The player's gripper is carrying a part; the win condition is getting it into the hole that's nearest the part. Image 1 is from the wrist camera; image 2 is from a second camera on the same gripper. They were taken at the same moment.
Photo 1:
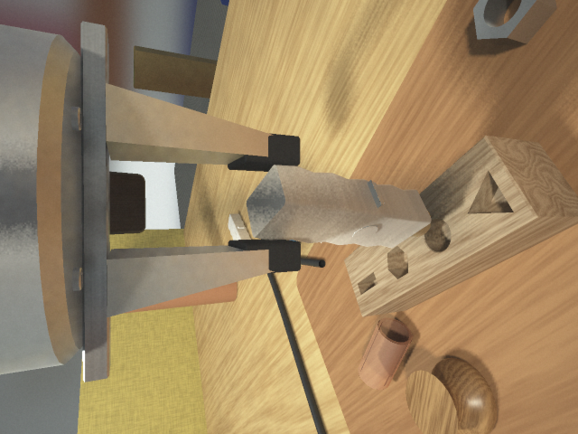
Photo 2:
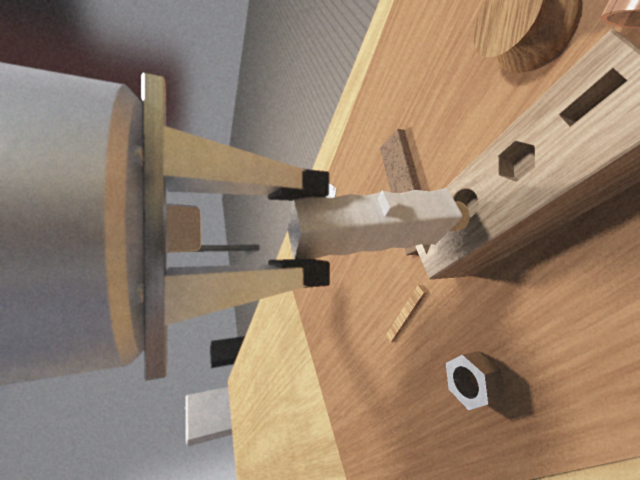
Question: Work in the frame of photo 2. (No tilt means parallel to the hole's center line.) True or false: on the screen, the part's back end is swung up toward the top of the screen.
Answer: False

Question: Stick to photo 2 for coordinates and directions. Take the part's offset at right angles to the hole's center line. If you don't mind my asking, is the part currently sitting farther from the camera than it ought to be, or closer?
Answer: closer

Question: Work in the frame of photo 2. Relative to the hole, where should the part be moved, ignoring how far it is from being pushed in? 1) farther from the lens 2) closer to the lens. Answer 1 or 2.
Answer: 1

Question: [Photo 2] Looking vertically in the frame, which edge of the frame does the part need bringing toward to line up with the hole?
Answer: The top edge

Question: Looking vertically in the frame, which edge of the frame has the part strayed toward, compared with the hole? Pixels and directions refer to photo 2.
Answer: The bottom edge

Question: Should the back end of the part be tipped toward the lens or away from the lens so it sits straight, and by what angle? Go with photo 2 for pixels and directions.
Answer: Toward the lens, 8°

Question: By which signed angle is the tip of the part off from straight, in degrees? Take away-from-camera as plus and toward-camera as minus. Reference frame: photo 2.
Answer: -8°

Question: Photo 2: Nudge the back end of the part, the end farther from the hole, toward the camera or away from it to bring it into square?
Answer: Toward the camera
